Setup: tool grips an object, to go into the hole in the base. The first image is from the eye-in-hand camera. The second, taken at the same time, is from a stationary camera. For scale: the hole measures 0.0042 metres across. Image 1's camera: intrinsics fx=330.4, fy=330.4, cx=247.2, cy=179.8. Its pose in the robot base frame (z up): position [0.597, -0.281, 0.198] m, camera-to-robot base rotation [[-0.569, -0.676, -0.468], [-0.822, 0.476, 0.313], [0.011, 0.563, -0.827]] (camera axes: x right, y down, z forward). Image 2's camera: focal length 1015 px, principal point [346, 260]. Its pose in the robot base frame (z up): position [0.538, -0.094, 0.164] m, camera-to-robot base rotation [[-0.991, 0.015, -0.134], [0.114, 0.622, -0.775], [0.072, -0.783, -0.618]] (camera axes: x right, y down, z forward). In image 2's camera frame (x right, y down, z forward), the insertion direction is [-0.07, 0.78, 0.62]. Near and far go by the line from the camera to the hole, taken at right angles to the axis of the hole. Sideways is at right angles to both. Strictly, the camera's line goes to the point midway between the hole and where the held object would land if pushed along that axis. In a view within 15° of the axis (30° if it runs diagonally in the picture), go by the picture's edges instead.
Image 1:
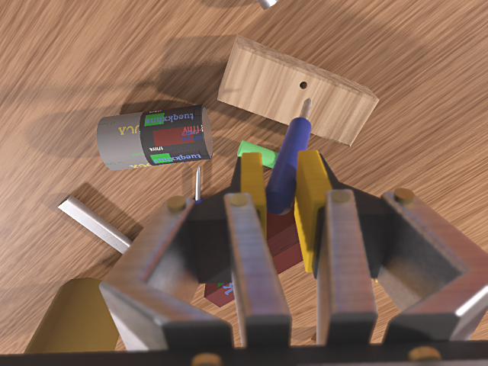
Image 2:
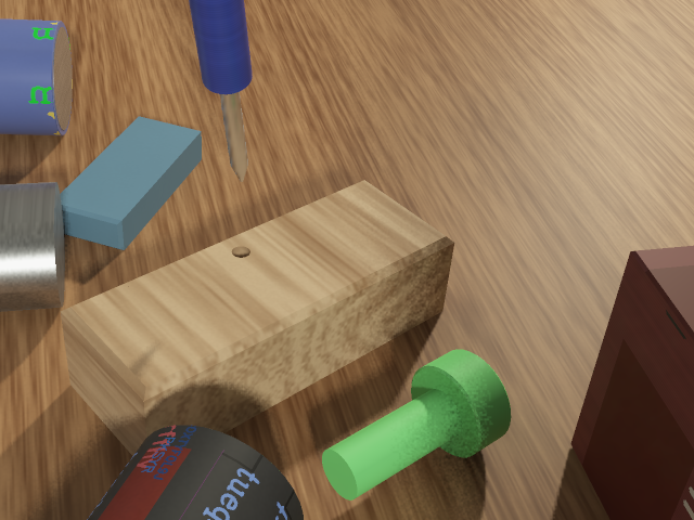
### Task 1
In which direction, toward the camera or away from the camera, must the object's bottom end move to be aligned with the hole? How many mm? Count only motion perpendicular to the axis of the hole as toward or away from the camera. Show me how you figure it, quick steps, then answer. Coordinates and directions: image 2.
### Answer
Image 2: tip at [241, 181], hole at [241, 251]
Image 1: tip at [309, 98], hole at [303, 85]
Let g be the gap along the axis, d the offset away from image 2's camera, and s the offset to the right in image 2
s ≈ 0.0 mm
In image 2 it looks 15.0 mm out along the axis: 0.79 g + 0.62 d = 15.0
In image 1 it looks -0.1 mm across the axis (right is positive): 1.0 d + 0.06 s = -0.1
Solving: g = 19.1 mm, d = -0.1 mm
=> away, 0.1 mm
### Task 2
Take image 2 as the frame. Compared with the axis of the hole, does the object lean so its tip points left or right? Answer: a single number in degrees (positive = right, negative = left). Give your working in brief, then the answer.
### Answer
Tip at [241, 181]
30 mm back along its center line: [227, 78]
If it were straight, that would be at [243, 52]
The difference has a component of 15.2 px left
At about 5.27 px/mm, that's 15.2 / 5.27 = 2.9 mm
Its back end leans asin(2.9 / 30) = 6° that way, so its tip points right
=> 6
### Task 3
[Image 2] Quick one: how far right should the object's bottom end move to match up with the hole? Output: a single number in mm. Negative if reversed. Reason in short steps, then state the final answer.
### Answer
Tip at [241, 181], hole at [241, 251]
Gap along the axis ≈ 19.1 mm
Pushed straight in, it lands at [241, 252]
Its miss has a component of 0.2 px right
Scale that way ≈ 4.49 px/mm
Offset = 0.2 / 4.49 = 0.0 mm
=> 0.0
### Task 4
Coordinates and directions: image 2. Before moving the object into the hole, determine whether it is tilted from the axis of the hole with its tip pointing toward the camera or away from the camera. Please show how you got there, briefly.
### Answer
If it were straight, the object would be seen about 56° from end-on
It's seen about 41° from end-on
Its back end leans 56 - 41 = 15° toward the camera, so its tip points away from the camera
=> away
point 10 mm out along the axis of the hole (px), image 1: [306, 91]
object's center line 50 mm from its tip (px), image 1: [292, 152]
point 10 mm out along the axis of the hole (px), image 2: [241, 215]
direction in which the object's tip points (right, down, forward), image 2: [0.01, 0.58, 0.81]
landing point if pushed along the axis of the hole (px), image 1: [303, 85]
